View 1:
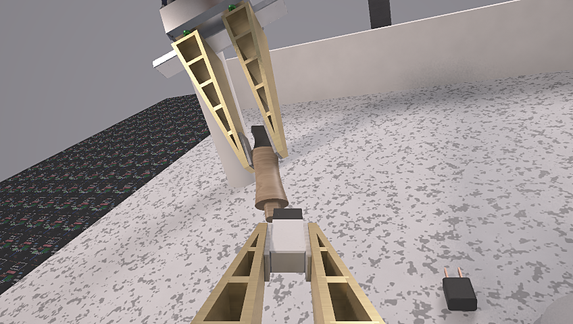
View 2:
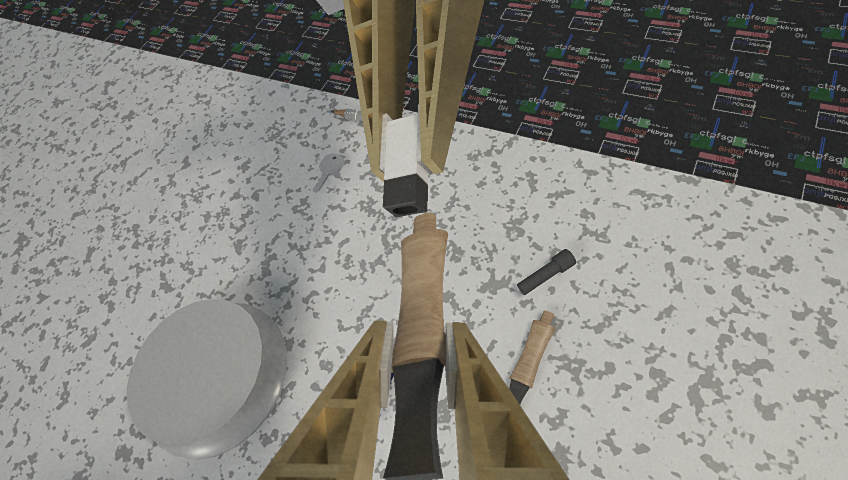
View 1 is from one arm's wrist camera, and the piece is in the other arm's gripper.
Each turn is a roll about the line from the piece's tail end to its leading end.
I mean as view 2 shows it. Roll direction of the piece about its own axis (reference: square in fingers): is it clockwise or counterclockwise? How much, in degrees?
counterclockwise, 27°

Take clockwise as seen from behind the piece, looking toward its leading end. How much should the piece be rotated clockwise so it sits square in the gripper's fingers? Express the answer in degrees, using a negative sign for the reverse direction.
27

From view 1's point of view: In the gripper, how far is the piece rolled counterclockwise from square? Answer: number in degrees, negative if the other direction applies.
-27

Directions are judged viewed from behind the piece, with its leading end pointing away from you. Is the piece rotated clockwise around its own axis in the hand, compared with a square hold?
no
